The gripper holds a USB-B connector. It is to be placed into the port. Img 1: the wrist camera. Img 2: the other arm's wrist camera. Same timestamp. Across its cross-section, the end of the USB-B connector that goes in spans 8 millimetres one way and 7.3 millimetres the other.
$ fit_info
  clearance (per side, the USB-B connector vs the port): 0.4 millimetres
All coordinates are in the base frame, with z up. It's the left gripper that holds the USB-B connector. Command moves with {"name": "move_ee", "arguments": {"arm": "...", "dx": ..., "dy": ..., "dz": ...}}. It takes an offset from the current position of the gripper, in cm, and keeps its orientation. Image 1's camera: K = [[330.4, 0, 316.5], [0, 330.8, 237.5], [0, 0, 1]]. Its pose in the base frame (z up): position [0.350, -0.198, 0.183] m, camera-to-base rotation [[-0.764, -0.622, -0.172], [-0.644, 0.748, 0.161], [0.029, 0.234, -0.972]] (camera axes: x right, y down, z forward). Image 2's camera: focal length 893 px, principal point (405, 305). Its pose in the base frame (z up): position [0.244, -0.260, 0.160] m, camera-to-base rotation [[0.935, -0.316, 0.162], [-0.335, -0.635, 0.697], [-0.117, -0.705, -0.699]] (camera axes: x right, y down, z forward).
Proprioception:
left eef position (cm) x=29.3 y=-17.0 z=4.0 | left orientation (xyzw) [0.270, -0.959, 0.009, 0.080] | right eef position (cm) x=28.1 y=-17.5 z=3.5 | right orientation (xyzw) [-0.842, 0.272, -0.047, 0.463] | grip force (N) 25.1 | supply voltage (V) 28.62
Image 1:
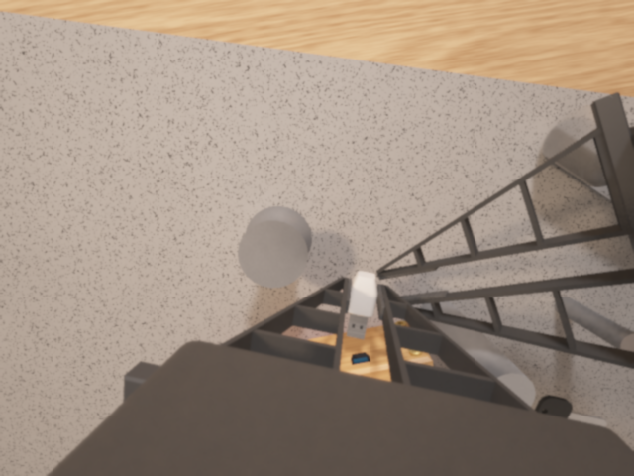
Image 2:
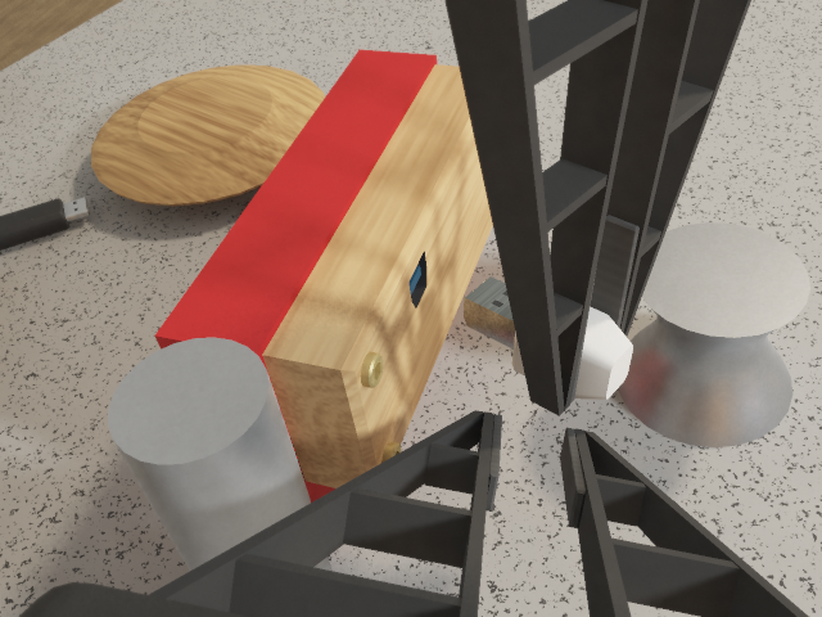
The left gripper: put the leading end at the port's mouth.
{"name": "move_ee", "arguments": {"arm": "left", "dx": -0.8, "dy": 0.7, "dz": 0.3}}

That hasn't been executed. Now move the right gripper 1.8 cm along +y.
{"name": "move_ee", "arguments": {"arm": "right", "dx": 0.0, "dy": 1.8, "dz": 0.0}}

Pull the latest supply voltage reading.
28.62 V
